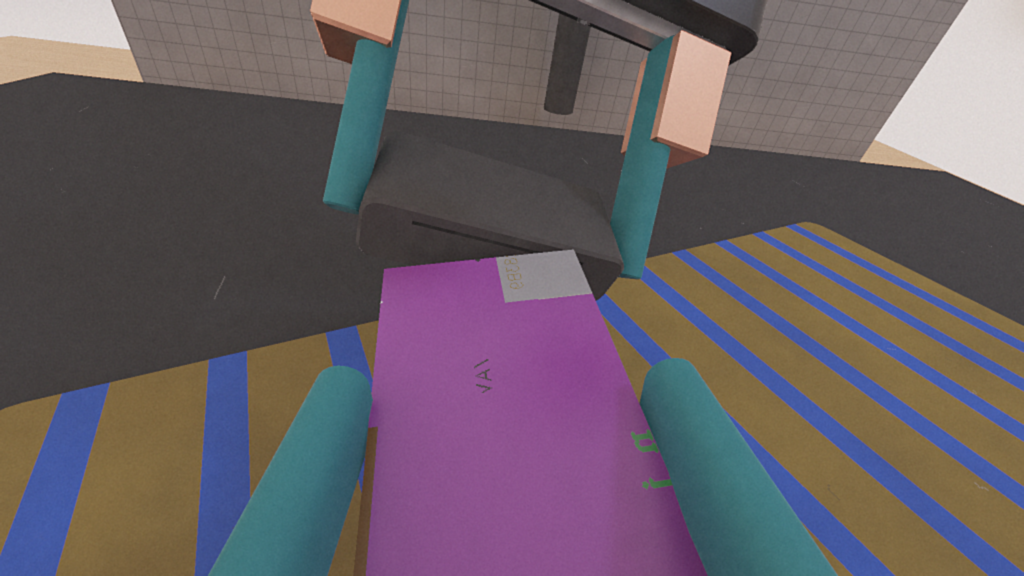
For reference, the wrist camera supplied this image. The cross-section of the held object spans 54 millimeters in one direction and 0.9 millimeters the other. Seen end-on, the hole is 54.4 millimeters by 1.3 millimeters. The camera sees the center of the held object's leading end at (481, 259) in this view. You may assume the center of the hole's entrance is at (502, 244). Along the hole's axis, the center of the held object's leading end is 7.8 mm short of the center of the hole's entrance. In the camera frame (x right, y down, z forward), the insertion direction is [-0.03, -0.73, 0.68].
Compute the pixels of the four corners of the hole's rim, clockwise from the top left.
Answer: (416, 221), (581, 262), (579, 264), (415, 225)

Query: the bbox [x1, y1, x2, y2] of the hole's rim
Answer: [415, 221, 581, 264]

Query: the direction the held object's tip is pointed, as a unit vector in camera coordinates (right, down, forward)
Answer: [-0.14, -0.69, 0.71]

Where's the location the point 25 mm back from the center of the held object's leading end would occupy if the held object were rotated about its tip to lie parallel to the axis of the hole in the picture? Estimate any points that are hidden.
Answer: (480, 331)

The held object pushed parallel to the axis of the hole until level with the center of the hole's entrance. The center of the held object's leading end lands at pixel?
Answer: (481, 241)

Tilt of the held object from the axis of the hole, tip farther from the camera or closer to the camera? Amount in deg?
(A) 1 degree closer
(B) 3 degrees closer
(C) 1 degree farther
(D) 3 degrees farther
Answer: D

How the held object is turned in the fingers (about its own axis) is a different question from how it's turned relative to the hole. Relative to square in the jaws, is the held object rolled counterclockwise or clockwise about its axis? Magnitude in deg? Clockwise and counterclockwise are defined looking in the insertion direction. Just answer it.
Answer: 1 degree counterclockwise

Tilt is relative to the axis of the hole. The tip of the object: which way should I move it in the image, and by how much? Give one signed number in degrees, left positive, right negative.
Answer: -6°

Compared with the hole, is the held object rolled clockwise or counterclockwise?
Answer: counterclockwise

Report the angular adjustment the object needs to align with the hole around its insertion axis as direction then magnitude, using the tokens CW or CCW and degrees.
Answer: CW 20

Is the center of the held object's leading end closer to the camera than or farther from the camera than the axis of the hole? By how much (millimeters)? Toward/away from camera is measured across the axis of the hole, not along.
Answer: 1.3 mm closer

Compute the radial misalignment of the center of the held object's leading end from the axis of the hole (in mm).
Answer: 6.5
